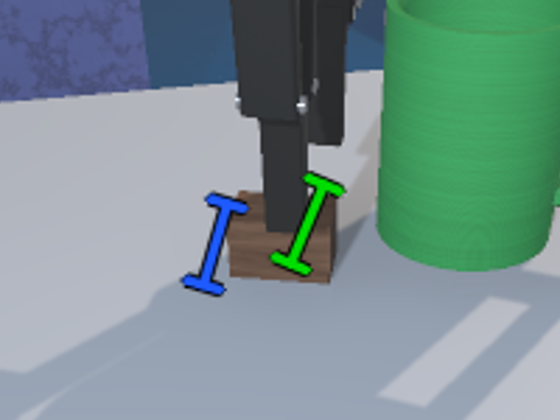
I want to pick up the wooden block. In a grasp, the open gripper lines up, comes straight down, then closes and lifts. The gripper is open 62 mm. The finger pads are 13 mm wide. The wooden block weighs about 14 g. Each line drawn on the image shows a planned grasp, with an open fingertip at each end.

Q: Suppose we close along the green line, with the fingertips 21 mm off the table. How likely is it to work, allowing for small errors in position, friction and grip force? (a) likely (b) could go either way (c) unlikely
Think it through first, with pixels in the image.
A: Open fingertips: [290, 263] and [323, 184]
Way in: clear.
The fingers overlap it by 4 mm from their tips.
Width at the pads: 24 mm
Once gripped, the pads press on it head-on.
Weight: about 14 g
Center of mass: [283, 236], 10 mm horizontally from the middle of where it's gripped
The pads can hold that.
Answer: a
